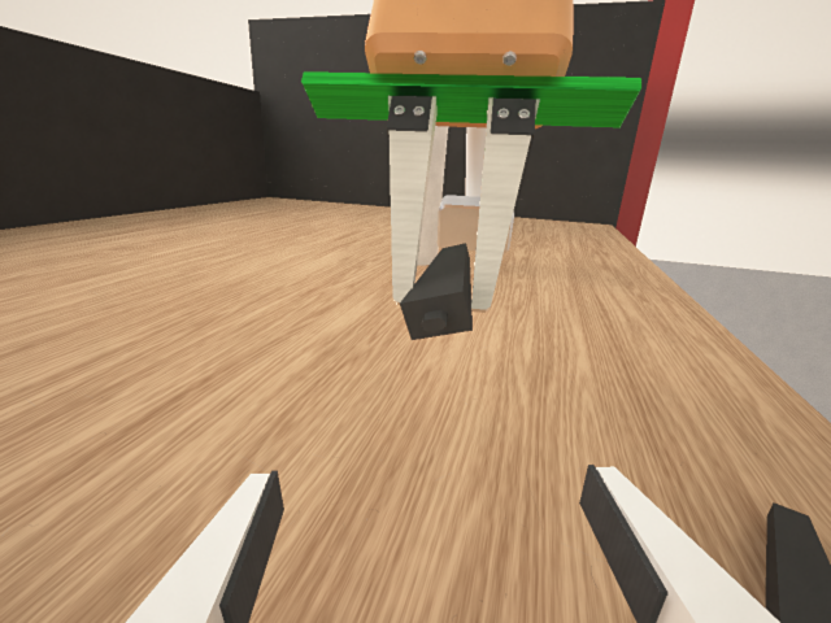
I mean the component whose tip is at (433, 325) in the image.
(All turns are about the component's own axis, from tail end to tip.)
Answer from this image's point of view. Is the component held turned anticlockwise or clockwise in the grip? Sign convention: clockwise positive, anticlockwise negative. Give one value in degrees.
-18
